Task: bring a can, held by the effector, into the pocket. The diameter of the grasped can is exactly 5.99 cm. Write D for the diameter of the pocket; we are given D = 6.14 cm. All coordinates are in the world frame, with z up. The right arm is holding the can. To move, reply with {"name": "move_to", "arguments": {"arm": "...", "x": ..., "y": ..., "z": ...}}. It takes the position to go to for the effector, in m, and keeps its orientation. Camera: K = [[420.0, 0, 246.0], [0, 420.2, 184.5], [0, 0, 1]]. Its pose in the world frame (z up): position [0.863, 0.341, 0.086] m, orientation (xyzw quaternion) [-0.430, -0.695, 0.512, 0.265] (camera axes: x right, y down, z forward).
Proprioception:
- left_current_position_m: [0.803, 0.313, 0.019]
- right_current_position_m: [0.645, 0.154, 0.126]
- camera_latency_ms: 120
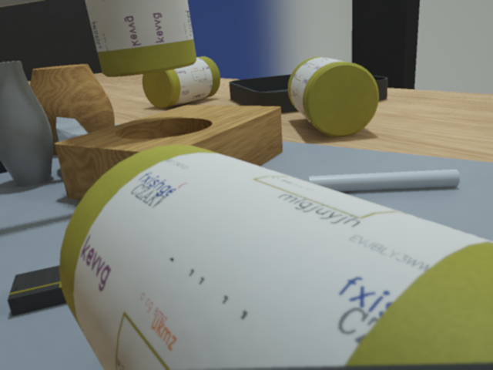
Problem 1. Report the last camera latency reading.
120 ms

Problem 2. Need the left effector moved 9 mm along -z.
{"name": "move_to", "arguments": {"arm": "left", "x": 0.803, "y": 0.313, "z": 0.010}}
